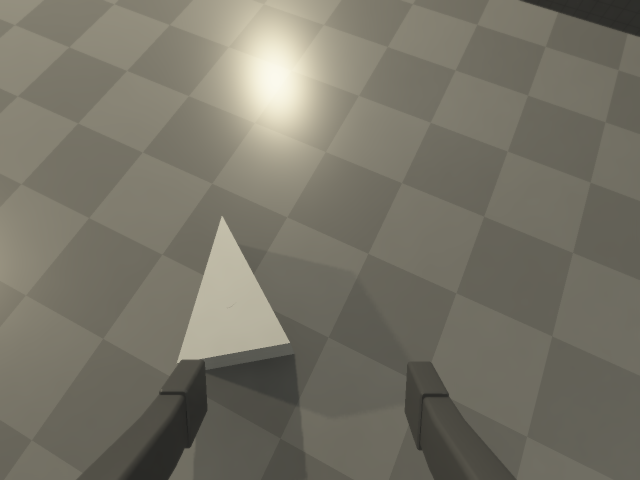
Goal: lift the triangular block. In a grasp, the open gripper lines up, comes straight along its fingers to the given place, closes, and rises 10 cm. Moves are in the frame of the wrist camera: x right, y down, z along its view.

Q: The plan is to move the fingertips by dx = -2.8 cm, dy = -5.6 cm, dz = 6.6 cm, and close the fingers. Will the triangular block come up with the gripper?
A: Yes

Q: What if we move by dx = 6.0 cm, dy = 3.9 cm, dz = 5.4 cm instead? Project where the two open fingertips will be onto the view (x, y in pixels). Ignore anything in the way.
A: (373, 427) and (511, 428)

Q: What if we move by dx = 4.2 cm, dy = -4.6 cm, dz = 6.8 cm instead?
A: (333, 241) and (461, 242)

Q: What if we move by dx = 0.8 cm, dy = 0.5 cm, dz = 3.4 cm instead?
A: (251, 366) and (407, 368)

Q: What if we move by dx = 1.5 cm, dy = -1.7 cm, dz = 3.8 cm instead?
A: (269, 309) and (421, 311)
